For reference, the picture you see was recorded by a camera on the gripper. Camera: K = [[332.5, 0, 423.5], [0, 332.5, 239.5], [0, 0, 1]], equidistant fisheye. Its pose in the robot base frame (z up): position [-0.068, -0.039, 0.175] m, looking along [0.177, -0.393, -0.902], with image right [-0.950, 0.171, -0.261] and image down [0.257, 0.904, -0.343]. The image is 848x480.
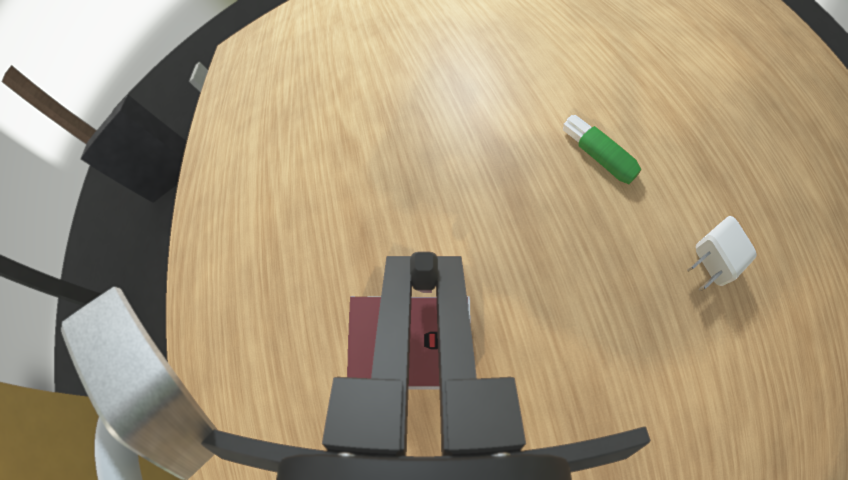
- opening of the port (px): (432, 340)
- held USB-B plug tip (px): (423, 284)
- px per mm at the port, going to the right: 2.1
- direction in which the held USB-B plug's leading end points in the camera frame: [0.00, 0.36, 0.93]

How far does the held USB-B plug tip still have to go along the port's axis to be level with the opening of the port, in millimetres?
Unclear from nearly end-on: about 0 to 18 mm. A side view would settle it.
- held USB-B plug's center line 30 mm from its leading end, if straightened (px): (423, 267)
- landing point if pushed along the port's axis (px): (423, 288)

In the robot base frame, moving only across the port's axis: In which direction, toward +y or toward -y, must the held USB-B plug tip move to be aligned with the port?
+y

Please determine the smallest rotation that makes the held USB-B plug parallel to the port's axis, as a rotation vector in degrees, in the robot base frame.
[0, 0, 0]

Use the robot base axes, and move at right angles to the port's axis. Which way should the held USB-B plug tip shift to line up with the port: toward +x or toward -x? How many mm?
+x, 0.9 mm

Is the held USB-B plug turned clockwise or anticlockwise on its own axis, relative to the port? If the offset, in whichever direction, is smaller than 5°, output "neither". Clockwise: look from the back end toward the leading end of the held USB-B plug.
neither

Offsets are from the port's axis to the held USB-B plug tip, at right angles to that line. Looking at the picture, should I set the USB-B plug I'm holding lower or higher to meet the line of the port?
lower

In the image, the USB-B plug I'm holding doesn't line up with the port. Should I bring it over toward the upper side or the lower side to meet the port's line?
lower
